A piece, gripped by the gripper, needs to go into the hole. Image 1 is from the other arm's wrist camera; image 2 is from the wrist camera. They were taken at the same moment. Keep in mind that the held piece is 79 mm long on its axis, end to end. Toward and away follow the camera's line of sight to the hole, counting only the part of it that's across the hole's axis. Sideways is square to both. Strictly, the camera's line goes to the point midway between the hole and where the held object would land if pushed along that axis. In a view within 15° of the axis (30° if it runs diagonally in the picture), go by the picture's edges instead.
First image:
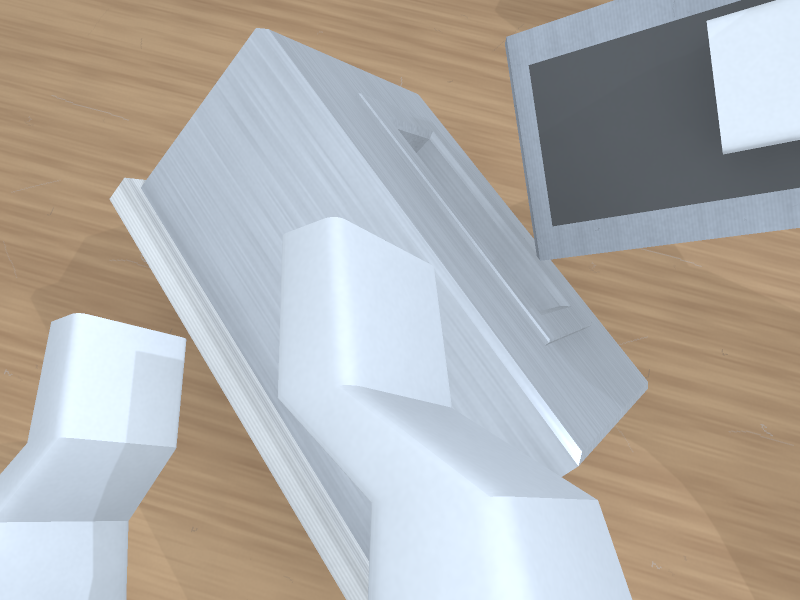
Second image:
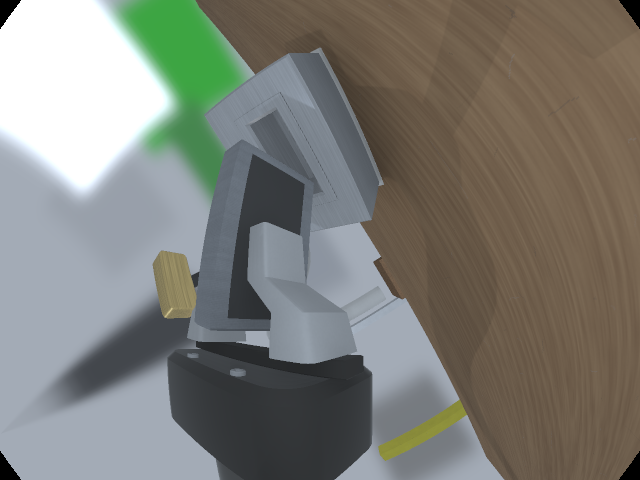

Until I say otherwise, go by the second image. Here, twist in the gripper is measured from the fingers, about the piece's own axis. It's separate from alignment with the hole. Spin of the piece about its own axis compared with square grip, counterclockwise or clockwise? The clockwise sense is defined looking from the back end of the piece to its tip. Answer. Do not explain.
Counterclockwise

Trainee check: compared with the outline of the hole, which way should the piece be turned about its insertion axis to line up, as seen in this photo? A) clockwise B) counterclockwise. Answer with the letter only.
A

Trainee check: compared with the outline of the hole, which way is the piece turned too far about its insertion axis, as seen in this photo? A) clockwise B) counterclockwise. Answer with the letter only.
B

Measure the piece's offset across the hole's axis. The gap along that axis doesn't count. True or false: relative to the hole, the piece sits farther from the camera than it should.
False

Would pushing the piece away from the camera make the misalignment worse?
No

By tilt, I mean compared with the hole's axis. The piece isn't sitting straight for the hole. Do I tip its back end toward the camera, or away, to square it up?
Toward

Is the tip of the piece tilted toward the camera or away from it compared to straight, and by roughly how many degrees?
Toward the camera, 15.0°

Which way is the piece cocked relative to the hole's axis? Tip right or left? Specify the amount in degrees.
29.3° left

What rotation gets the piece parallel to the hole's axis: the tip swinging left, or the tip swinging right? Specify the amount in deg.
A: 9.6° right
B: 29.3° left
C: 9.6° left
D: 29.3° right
D
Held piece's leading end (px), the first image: (531, 152)
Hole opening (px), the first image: (480, 212)
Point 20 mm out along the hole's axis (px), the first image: (545, 152)
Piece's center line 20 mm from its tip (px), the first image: (619, 132)
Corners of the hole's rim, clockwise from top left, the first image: (394, 121), (433, 134), (565, 301), (539, 308)
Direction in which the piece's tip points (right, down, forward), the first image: [-0.83, 0.09, 0.55]
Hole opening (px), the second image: (285, 159)
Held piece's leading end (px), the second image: (272, 166)
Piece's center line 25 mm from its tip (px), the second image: (265, 211)
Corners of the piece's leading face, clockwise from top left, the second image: (228, 150), (242, 139), (311, 181), (295, 186)
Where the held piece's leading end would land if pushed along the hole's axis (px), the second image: (286, 152)
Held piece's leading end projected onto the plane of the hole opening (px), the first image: (477, 202)
